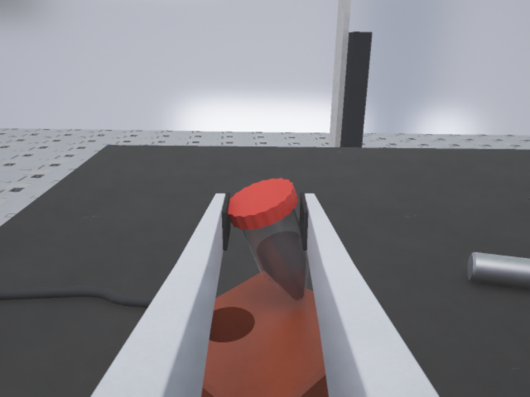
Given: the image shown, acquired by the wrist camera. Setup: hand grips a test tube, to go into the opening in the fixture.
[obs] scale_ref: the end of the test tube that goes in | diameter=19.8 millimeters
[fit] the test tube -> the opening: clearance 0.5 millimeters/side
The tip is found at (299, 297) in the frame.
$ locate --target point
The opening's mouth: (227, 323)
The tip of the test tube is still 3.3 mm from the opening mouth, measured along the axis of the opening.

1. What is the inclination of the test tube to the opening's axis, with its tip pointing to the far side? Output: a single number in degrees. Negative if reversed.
3.1
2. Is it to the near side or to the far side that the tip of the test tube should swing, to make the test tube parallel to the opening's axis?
Near side
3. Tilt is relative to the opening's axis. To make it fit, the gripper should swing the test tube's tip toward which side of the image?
Left
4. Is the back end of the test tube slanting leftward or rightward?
It slants leftward.
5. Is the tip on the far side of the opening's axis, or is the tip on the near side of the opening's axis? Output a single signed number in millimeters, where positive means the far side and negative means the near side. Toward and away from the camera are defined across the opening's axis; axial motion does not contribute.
7.8
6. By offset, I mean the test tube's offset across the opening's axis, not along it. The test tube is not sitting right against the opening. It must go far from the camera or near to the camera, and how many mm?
Near to the camera, by 7.8 mm.
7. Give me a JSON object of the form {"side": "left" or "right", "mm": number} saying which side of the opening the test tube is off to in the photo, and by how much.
{"side": "right", "mm": 28.0}
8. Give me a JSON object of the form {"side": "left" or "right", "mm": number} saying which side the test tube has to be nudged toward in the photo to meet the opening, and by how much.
{"side": "left", "mm": 28.0}
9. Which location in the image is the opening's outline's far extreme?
(227, 307)
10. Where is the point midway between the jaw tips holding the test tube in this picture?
(265, 210)
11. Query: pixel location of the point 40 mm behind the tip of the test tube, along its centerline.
(265, 211)
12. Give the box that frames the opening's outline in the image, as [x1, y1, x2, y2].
[199, 306, 254, 342]
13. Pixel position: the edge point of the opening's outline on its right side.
(254, 321)
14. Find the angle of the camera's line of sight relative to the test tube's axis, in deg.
52.1°
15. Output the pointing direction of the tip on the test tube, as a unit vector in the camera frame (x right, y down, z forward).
[0.33, 0.84, 0.42]
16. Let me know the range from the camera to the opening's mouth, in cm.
17.7 cm
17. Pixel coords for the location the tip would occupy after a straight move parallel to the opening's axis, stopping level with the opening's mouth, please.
(299, 304)
